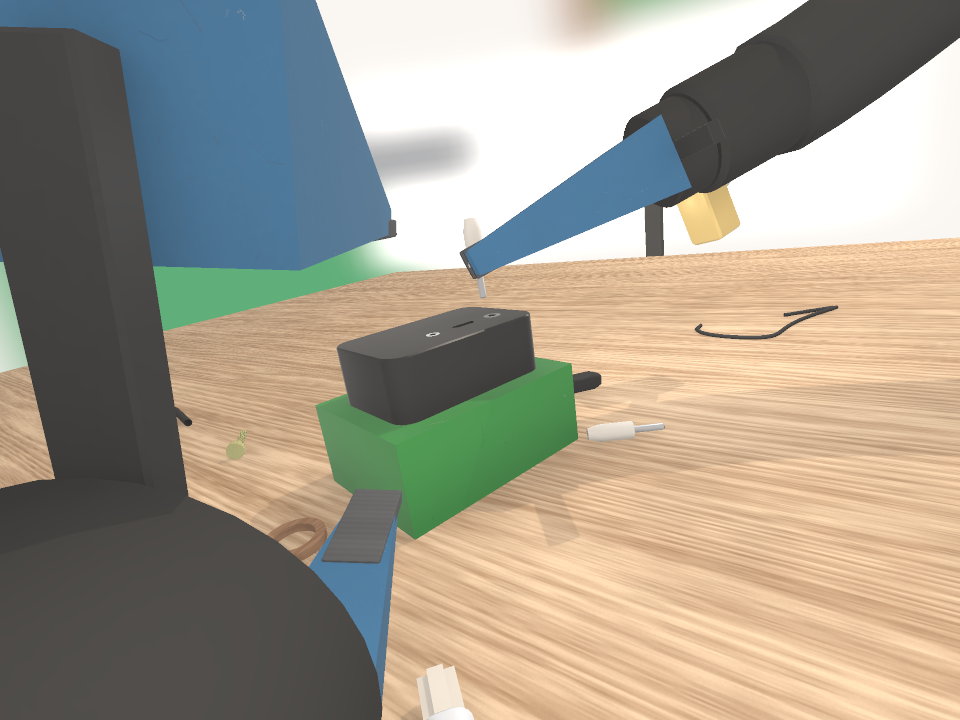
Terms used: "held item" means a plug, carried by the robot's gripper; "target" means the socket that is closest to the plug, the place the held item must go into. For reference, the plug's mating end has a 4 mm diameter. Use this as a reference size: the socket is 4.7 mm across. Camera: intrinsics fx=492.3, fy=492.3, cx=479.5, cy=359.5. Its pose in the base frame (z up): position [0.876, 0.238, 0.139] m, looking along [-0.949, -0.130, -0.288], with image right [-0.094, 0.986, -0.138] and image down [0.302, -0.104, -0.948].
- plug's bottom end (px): (483, 297)
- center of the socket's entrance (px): (491, 315)
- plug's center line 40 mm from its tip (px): (471, 226)
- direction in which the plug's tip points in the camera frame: [0.17, 0.97, 0.17]
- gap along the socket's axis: 11 mm
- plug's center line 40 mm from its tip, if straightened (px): (473, 225)
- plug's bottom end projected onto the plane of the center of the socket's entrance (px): (486, 316)
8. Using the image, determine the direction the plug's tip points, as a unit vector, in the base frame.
[0.12, 0.05, -0.99]
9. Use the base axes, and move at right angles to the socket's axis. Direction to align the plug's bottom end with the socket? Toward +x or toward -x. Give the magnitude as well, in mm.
Unclear from this view: somewhere between 8 mm -x and 3 mm +x. A closer look or another angle would help.
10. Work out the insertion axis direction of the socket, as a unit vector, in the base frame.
[0.00, 0.00, -1.00]
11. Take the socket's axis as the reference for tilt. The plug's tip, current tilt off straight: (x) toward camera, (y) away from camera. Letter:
x
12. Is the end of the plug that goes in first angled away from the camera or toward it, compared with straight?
toward
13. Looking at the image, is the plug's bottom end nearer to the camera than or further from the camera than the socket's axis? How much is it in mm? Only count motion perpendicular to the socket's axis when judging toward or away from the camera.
Can't tell exactly from this view: probably between 8 mm nearer and 4 mm further. I'd look again from closer, or from another side.
